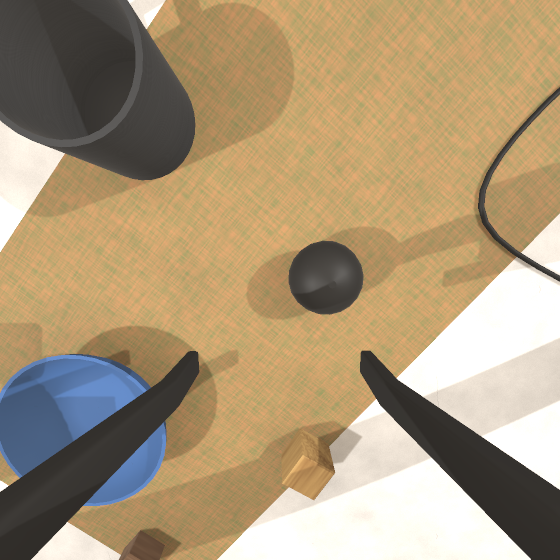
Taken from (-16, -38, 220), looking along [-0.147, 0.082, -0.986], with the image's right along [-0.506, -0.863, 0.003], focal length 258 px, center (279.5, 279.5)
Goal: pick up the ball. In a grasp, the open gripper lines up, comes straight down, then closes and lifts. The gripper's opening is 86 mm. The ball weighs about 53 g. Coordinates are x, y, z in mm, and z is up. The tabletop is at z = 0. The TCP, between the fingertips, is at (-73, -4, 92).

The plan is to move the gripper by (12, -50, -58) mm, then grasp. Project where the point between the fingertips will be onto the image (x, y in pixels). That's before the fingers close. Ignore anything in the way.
(330, 277)

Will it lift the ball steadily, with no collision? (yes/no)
yes
